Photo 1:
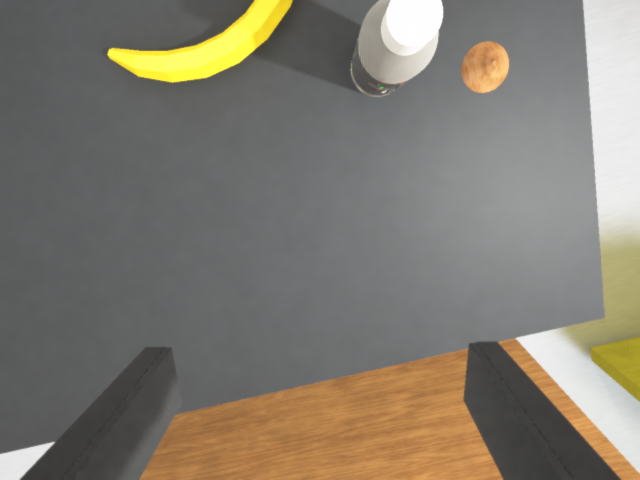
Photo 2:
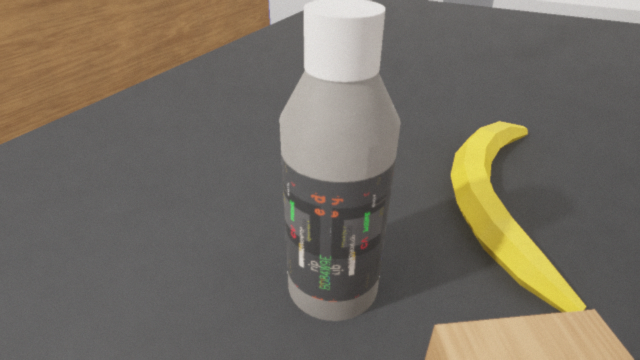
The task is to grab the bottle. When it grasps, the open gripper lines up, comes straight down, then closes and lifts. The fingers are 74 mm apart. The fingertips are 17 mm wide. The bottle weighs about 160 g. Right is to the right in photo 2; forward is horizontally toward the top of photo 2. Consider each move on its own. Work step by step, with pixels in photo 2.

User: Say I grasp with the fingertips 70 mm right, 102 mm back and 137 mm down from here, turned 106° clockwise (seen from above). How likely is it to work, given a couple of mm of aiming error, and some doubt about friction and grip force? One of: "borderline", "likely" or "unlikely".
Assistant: Open fingertips: (325, 9) and (455, 56)
Their height above the table: 132 mm
Way in: clear.
The fingers overlap it by 10 mm from their tips.
They meet a corner or a slope.
That's too steep for friction to hold.
Answer: unlikely

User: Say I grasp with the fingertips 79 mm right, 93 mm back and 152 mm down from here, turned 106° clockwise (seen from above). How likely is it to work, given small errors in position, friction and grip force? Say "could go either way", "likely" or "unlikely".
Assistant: Open fingertips: (344, 38) and (466, 90)
Their height above the table: 117 mm
Way in: clear.
Between the pads: nothing. They close 8 mm to the side of it.
Answer: unlikely

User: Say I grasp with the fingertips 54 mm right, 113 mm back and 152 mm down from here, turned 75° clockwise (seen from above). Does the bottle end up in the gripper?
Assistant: Open fingertips: (254, 61) and (433, 96)
Their height above the table: 117 mm
Way in: clear.
The fingers overlap it by 25 mm from their tips.
Width at the pads: 28 mm
Once gripped, the pads press on it about 15° from head-on.
Weight: about 160 g
Center of mass: (336, 194), 1 mm horizontally from the middle of where it's gripped
The pads can hold that.
Answer: Yes
